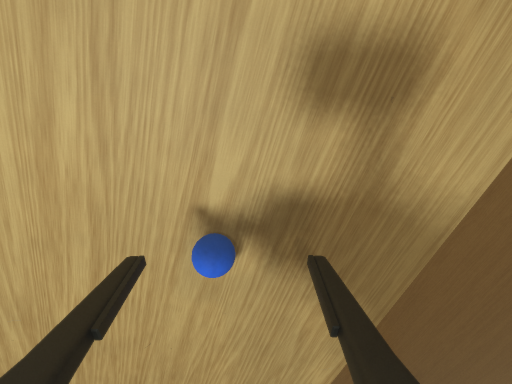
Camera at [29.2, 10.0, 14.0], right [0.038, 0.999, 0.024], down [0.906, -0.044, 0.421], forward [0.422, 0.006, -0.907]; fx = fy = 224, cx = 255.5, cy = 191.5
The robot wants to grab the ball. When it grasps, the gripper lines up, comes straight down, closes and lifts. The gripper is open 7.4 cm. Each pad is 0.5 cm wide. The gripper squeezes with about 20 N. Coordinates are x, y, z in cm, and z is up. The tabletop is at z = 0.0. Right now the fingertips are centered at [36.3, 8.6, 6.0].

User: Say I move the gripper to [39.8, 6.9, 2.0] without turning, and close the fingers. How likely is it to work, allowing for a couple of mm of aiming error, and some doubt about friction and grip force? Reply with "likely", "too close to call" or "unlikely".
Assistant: too close to call

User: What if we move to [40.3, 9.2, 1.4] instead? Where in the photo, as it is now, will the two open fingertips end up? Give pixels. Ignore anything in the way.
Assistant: [194, 258] and [297, 258]

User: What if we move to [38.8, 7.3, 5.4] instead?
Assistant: [136, 290] and [276, 289]

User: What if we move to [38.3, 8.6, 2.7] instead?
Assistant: [175, 248] and [293, 248]

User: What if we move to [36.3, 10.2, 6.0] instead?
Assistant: [179, 258] and [340, 257]

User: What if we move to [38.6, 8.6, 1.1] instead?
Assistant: [183, 237] and [289, 237]

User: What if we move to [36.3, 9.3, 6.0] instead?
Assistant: [160, 259] and [321, 258]
